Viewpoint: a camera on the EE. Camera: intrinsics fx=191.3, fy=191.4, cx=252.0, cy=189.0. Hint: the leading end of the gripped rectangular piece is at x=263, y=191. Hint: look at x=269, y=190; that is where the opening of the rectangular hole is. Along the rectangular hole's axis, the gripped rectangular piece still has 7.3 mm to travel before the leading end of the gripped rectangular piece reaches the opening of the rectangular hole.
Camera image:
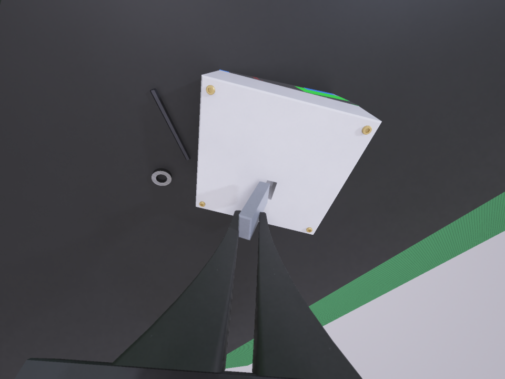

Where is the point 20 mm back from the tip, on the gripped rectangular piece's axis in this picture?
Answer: x=254, y=210
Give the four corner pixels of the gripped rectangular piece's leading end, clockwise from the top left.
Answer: x=261, y=181, x=269, y=183, x=266, y=201, x=259, y=199
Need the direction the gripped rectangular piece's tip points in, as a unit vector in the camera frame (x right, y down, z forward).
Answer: [0.32, -0.50, 0.81]
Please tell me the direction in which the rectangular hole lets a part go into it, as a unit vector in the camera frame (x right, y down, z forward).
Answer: [0.12, -0.57, 0.81]
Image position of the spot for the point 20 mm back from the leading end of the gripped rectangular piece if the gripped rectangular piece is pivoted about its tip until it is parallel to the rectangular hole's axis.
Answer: x=261, y=212
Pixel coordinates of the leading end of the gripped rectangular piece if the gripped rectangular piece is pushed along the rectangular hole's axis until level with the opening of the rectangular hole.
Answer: x=264, y=185
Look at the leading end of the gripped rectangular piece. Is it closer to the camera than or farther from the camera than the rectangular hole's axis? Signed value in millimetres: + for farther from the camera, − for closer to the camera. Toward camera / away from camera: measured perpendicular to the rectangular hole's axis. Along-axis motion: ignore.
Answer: -4
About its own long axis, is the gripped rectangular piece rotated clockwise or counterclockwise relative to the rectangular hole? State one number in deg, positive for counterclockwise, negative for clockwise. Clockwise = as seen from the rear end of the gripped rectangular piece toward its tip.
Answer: 8
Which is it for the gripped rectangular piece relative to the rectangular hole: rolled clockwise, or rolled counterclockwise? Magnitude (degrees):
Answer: 8° counterclockwise
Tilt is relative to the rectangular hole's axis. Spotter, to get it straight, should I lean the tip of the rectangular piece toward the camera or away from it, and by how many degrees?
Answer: Toward the camera, 3°
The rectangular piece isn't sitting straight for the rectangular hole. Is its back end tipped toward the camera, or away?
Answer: Toward
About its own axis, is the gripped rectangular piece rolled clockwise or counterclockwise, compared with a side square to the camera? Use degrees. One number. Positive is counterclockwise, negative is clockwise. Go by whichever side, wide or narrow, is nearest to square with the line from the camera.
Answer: 17
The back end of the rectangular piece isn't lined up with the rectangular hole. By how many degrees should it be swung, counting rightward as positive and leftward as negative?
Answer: +12°
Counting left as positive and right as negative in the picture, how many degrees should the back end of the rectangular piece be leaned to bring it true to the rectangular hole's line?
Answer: -12°
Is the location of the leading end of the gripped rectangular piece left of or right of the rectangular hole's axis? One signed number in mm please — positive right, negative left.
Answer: -3
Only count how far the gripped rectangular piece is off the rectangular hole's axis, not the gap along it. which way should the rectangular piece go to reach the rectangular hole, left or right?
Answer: right
